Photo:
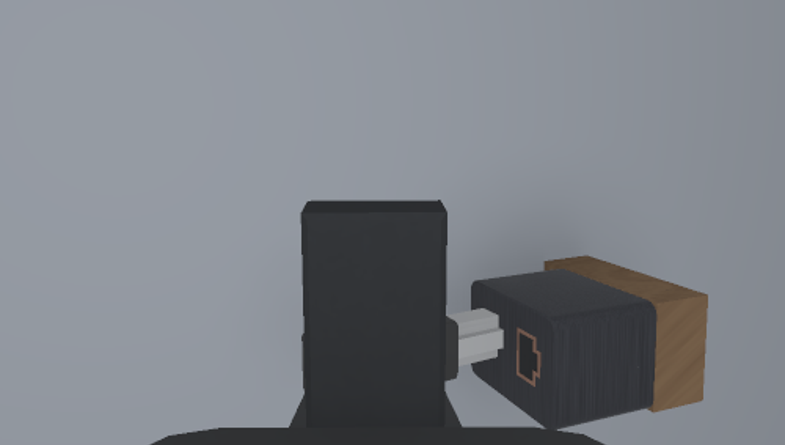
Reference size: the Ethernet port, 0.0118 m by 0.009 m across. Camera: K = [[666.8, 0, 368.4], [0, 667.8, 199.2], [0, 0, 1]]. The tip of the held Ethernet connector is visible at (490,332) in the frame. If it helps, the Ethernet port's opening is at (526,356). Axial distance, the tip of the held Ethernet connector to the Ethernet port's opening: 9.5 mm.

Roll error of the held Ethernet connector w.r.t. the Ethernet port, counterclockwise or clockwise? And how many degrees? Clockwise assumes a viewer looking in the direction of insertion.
clockwise, 1°

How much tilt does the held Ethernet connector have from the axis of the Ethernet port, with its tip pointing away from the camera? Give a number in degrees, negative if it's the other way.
+7

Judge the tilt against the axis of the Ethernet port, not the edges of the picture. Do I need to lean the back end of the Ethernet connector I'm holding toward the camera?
No.
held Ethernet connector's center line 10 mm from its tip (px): (460,338)
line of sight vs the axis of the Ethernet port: 59°
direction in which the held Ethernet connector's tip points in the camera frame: [0.89, -0.09, 0.46]
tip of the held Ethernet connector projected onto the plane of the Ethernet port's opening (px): (521,326)
